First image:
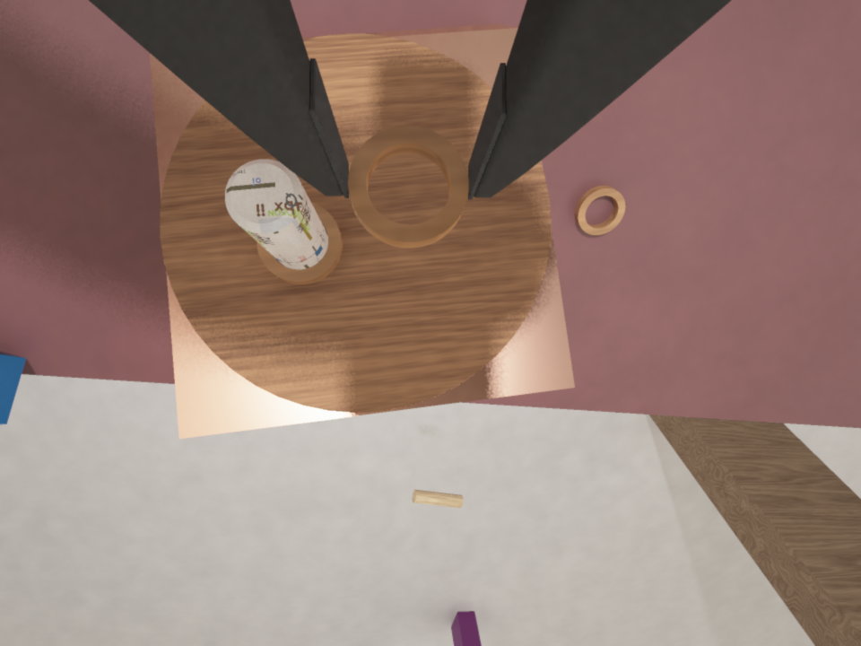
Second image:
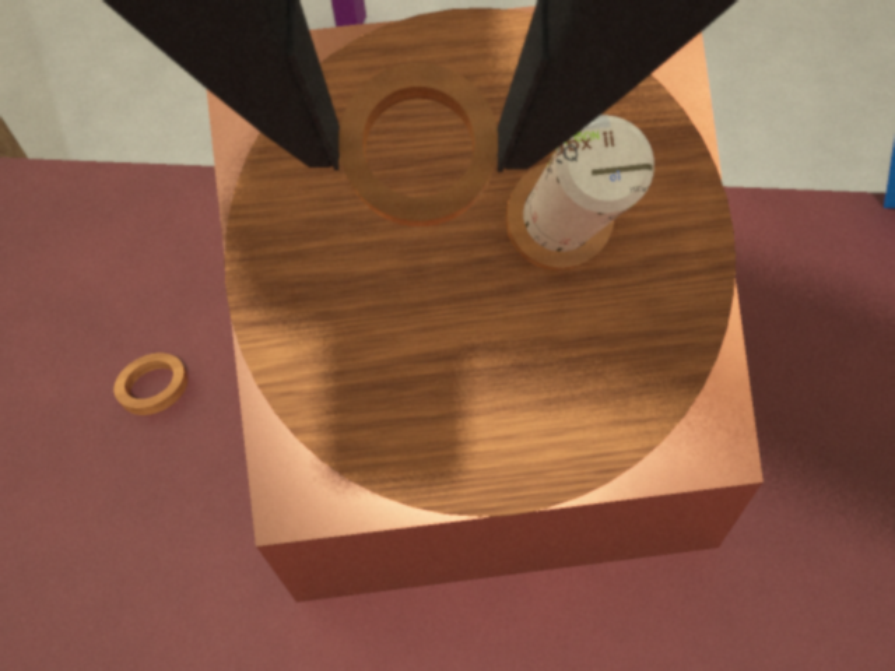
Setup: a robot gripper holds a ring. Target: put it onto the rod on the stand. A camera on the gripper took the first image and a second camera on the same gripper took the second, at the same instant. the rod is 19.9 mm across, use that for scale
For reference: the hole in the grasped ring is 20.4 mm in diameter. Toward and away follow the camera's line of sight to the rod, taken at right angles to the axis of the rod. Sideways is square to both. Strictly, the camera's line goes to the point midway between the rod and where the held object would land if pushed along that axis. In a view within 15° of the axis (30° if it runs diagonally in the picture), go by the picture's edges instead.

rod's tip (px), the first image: [262, 193]
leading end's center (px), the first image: [408, 191]
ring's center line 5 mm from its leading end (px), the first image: [408, 184]
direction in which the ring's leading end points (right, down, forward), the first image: [-0.07, 0.10, 0.99]
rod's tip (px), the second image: [607, 161]
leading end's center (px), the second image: [419, 151]
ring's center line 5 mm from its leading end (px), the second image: [418, 142]
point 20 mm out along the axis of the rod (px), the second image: [640, 123]
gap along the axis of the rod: 4.0 mm
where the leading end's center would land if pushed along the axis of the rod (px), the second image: [419, 158]
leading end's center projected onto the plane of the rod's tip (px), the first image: [408, 197]
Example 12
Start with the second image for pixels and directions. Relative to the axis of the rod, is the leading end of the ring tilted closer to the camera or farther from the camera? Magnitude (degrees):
0 degrees
